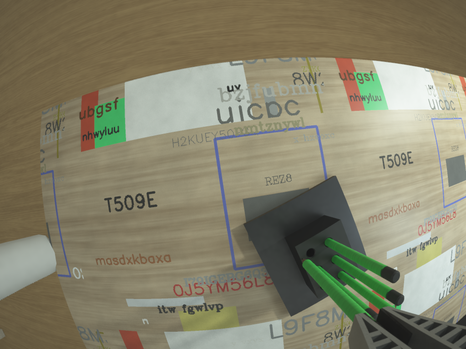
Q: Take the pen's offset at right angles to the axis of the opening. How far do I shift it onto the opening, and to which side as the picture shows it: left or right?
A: 14.4 mm to the right
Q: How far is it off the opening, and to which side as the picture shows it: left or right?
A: 14.4 mm to the left
